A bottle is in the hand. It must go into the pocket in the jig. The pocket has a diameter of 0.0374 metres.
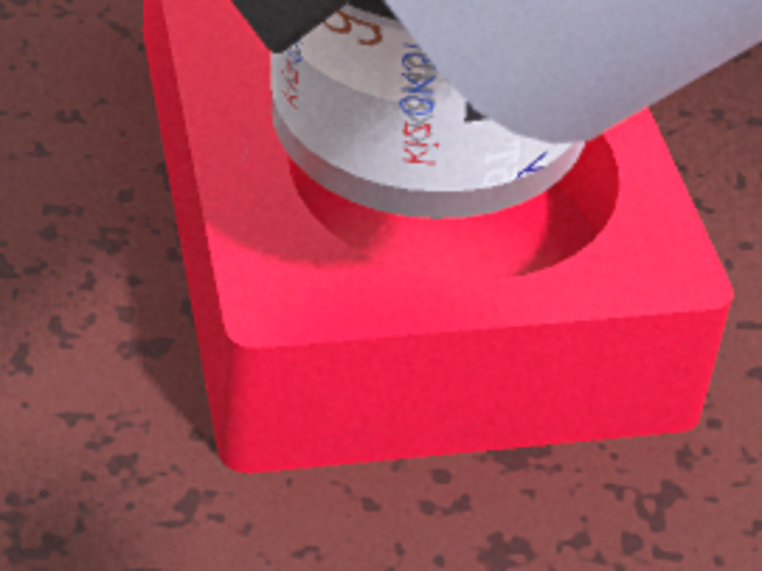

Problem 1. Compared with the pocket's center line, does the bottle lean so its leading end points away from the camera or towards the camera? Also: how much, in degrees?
Away, 1.0°

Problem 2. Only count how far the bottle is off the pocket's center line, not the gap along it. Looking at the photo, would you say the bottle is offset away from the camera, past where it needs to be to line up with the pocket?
No

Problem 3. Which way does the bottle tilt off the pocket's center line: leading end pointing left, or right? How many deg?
Right, 2.5°
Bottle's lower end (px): (428, 122)
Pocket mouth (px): (453, 161)
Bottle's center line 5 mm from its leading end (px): (431, 85)
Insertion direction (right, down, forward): [-0.06, 0.80, 0.60]
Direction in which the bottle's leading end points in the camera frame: [-0.02, 0.79, 0.61]
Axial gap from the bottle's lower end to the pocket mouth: 18 mm
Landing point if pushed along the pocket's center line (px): (411, 252)
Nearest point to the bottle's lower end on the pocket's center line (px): (471, 34)
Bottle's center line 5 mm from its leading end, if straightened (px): (433, 84)
